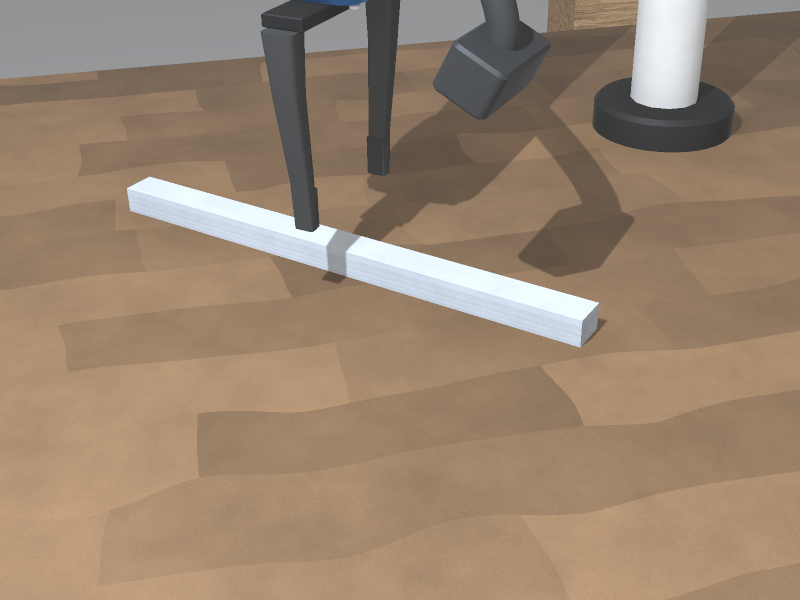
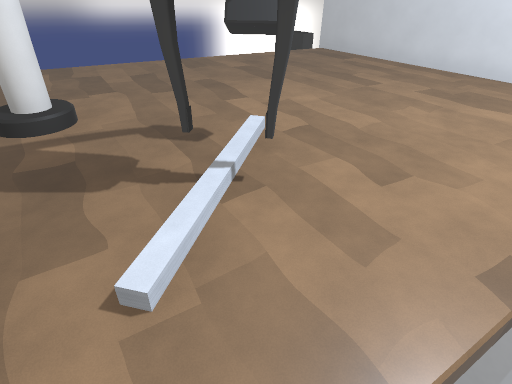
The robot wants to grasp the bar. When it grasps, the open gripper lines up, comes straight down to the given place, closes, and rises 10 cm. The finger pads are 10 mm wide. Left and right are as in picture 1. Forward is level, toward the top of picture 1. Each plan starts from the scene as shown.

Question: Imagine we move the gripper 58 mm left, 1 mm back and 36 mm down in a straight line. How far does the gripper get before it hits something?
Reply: About 52 mm

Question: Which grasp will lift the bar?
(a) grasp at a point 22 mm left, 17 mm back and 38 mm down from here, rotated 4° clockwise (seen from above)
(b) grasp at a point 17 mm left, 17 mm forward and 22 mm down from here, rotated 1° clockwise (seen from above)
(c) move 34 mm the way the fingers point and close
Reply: (c)

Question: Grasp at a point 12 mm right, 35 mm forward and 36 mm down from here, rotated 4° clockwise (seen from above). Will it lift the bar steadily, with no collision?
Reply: No.
